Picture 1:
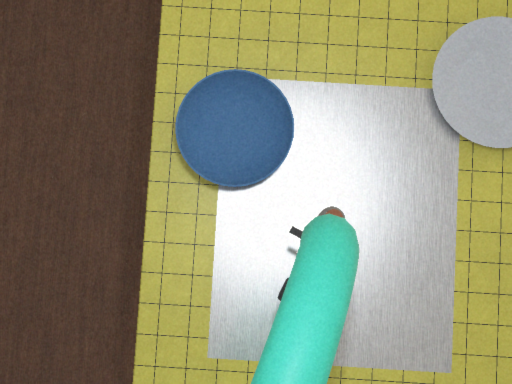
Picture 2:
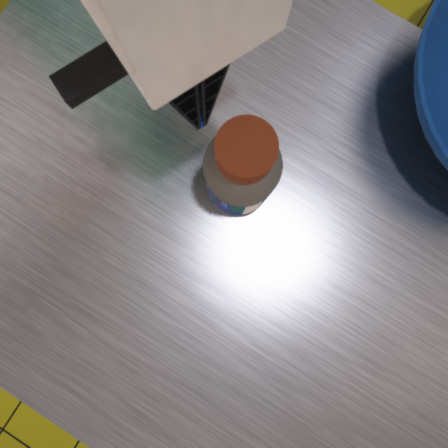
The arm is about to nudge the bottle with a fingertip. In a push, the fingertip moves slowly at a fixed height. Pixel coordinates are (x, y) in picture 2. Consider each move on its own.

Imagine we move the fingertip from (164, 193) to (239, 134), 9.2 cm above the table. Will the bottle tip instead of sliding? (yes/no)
yes

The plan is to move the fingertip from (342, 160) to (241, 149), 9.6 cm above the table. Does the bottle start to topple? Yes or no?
Yes
